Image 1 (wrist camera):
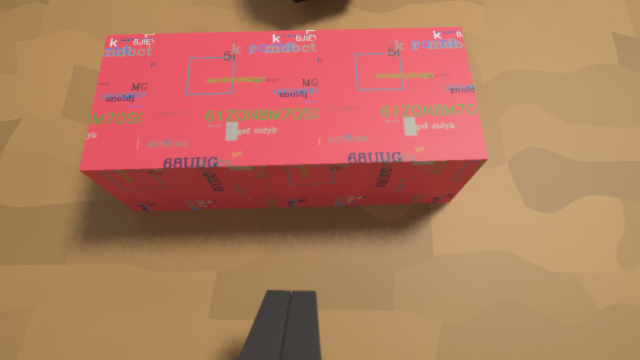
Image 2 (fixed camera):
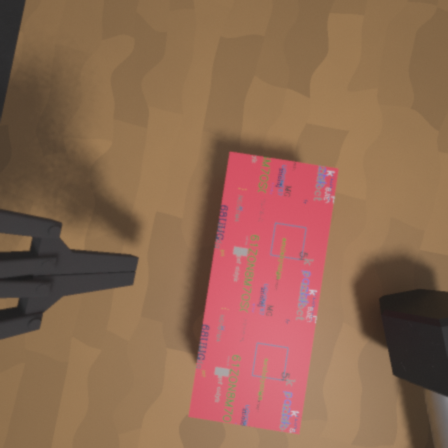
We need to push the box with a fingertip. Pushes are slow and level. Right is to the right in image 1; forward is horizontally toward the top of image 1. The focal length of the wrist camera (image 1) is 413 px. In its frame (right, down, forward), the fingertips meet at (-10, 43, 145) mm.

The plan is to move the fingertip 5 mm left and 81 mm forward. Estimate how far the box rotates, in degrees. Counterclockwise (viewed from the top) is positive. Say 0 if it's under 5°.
0

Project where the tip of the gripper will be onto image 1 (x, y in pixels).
(285, 103)

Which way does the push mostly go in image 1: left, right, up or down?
up
